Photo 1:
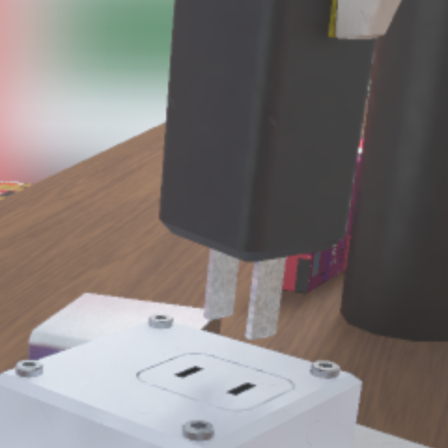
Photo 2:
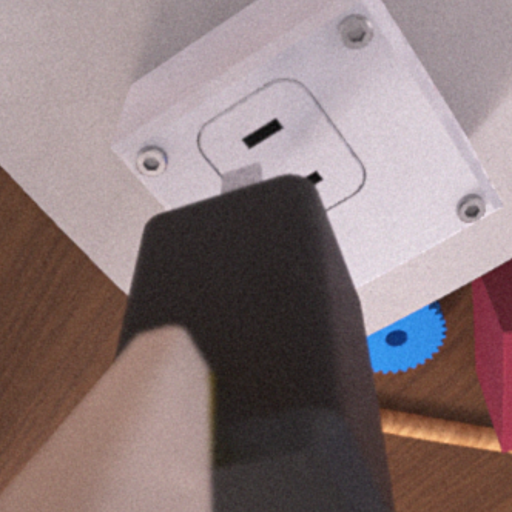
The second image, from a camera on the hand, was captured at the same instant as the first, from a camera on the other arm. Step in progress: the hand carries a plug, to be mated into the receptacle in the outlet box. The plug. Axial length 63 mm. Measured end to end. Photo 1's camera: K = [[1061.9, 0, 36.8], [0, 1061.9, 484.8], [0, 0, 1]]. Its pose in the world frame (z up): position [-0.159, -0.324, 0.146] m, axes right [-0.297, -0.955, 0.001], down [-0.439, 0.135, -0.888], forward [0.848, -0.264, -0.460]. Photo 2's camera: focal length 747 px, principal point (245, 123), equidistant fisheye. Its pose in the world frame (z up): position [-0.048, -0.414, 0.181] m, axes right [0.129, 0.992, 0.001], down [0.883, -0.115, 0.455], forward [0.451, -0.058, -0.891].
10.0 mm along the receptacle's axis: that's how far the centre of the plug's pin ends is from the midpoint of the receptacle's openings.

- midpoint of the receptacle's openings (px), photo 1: (214, 380)
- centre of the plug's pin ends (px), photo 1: (238, 327)
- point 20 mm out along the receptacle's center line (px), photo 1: (223, 281)
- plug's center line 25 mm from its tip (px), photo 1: (253, 197)
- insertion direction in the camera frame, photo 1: [0.00, 0.89, 0.46]
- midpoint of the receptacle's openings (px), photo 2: (283, 160)
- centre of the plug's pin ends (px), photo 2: (256, 201)
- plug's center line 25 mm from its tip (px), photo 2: (256, 298)
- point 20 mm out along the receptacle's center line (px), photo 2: (289, 225)
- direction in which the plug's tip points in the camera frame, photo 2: [0.01, -0.44, 0.90]
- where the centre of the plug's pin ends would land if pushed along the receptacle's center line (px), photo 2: (255, 170)
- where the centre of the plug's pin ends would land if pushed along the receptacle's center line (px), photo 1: (234, 374)

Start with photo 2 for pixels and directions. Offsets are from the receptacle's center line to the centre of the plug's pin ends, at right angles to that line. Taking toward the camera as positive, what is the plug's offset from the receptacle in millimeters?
-1.9 mm

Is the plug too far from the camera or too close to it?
Too far from the camera, by 1.9 mm.

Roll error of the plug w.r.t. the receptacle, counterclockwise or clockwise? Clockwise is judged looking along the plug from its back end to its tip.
clockwise

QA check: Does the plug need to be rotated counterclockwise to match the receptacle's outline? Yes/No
Yes

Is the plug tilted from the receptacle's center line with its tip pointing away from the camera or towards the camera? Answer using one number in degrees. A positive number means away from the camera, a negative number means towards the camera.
1

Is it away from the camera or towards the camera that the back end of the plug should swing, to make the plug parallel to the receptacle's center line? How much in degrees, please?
1° away

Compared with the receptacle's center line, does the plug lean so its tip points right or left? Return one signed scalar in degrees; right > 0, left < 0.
1

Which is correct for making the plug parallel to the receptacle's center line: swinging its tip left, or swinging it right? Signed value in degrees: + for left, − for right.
1

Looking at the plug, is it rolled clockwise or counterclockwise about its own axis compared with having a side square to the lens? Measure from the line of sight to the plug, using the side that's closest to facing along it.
counterclockwise

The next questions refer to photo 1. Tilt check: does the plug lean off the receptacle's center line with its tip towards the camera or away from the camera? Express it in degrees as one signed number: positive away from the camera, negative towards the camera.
1
